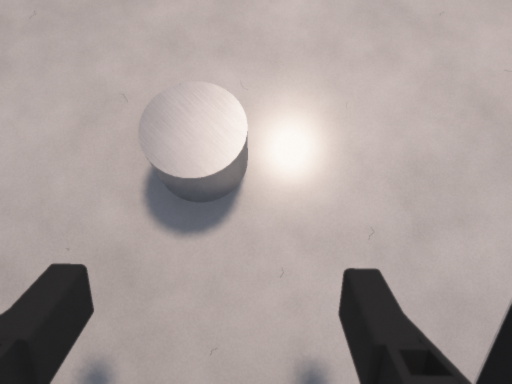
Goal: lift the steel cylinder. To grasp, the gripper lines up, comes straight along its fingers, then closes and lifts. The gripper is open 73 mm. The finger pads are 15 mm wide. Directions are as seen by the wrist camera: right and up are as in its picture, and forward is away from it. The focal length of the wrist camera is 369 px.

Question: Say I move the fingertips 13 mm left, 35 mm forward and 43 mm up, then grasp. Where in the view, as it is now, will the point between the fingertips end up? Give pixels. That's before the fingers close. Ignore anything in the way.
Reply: [192, 156]

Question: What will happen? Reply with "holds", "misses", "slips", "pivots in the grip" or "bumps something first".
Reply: slips

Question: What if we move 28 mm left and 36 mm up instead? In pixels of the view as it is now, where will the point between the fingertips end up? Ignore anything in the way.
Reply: [119, 167]

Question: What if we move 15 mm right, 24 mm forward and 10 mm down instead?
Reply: [265, 299]

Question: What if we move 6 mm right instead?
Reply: [236, 290]

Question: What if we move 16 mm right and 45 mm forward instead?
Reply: [266, 261]
